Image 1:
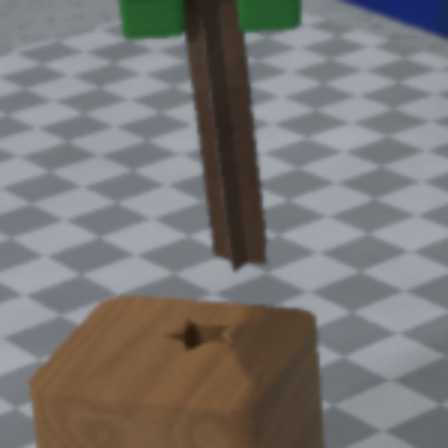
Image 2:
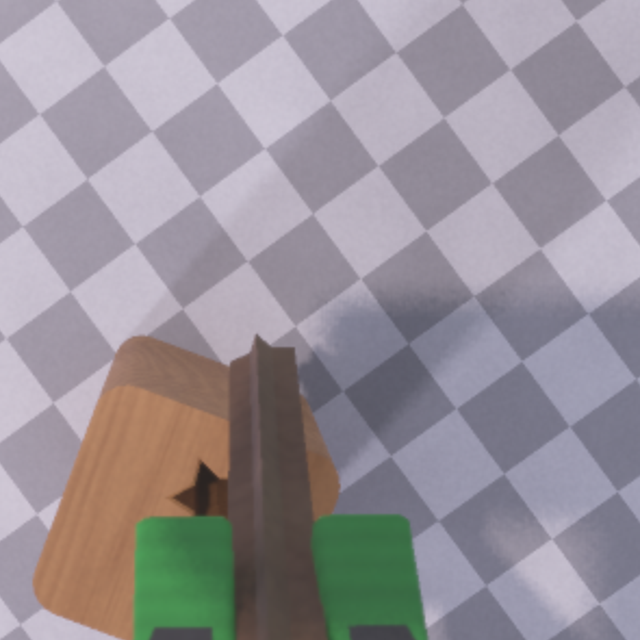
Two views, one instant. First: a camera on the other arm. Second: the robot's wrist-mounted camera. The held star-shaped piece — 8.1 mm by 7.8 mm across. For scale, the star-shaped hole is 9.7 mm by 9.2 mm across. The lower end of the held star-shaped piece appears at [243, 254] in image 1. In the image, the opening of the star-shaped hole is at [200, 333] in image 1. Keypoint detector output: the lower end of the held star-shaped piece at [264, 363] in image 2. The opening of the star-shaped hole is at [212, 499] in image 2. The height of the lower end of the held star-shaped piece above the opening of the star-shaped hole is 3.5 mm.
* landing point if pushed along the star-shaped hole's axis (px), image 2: [263, 358]
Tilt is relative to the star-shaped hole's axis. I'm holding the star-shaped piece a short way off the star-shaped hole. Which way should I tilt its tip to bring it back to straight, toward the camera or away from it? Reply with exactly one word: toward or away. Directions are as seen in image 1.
toward
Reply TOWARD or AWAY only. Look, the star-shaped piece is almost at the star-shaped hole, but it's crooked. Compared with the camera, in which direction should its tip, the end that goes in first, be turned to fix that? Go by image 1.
TOWARD
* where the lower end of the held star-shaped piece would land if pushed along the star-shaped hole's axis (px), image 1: [244, 276]
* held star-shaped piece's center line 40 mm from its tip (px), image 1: [215, 21]
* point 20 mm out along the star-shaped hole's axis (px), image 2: [214, 553]
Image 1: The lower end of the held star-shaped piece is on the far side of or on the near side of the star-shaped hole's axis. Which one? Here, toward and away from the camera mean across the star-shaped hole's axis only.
far side
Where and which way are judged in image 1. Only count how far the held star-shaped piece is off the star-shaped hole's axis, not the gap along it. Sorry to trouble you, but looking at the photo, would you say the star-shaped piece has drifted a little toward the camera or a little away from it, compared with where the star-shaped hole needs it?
away
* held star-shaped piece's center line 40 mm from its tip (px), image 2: [274, 553]
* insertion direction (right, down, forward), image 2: [0.03, -0.02, 1.00]
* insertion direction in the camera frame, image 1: [0.04, 0.93, 0.36]
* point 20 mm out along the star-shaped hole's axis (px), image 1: [189, 198]
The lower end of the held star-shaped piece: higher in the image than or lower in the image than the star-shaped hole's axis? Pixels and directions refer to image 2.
higher
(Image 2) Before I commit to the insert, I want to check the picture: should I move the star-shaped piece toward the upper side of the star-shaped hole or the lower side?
Move it toward the lower side in the picture.
